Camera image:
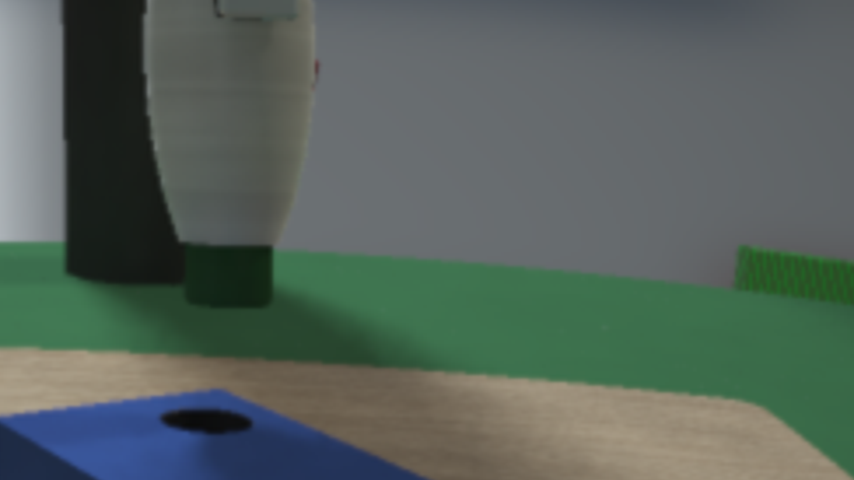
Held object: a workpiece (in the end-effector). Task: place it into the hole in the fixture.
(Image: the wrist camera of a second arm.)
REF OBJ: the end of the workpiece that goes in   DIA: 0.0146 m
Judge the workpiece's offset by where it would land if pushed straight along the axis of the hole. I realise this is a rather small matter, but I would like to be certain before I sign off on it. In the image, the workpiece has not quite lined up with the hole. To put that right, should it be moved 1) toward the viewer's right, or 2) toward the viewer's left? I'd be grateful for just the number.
2
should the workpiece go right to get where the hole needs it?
no
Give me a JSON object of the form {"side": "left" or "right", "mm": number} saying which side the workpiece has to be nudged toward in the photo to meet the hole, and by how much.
{"side": "left", "mm": 2.8}
